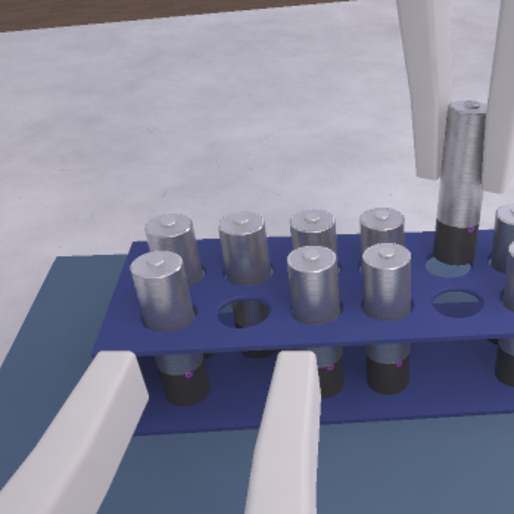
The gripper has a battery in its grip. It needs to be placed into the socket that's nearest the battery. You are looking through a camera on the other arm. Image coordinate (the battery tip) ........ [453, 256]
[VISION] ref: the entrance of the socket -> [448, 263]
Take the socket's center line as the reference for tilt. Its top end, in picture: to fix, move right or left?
left

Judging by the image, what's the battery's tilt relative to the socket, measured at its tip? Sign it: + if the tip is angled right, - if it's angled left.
-3°

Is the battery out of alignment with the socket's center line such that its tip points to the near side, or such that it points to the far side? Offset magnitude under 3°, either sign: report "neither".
near side

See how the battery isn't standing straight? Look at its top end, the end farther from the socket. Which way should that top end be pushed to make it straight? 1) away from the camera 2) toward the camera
2

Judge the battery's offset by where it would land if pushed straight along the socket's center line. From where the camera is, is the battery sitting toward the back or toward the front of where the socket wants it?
back

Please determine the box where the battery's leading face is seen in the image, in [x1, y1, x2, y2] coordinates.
[432, 247, 474, 266]

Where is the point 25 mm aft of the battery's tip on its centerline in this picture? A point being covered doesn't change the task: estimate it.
[462, 186]

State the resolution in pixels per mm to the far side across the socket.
1.6

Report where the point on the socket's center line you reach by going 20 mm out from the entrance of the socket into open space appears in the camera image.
[450, 210]

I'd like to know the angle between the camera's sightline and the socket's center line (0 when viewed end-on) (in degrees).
57

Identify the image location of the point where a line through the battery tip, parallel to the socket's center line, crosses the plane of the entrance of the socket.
[453, 258]
